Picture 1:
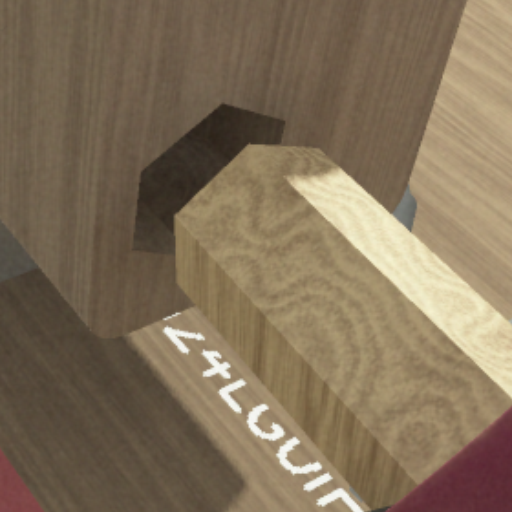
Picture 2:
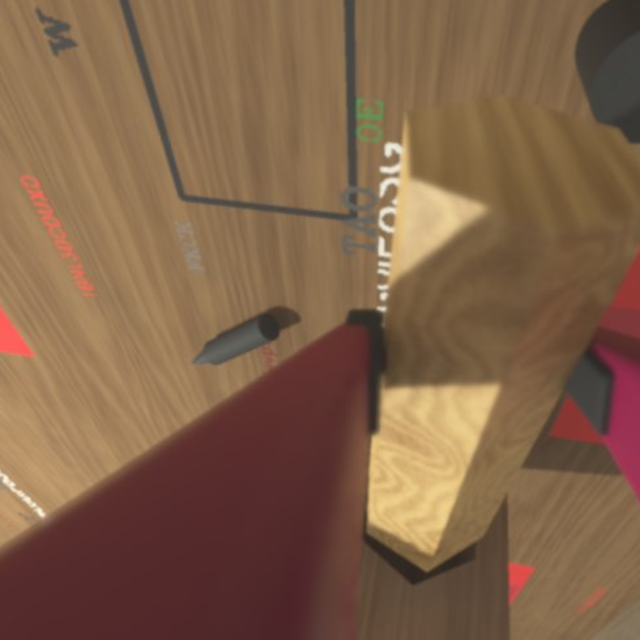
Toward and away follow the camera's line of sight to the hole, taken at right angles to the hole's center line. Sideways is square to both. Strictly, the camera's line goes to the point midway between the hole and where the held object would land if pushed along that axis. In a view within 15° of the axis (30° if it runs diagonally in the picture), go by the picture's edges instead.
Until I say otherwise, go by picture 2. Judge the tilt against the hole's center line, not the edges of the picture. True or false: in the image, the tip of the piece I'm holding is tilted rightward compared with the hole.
False

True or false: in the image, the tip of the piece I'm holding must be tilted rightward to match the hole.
True

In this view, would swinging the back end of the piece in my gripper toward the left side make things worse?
No

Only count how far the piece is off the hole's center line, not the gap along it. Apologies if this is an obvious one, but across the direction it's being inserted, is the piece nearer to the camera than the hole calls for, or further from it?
nearer

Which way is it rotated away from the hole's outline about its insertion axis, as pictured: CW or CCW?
CCW

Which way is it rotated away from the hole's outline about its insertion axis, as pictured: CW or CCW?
CCW

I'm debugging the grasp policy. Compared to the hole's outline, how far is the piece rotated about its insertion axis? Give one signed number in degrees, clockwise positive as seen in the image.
-9°
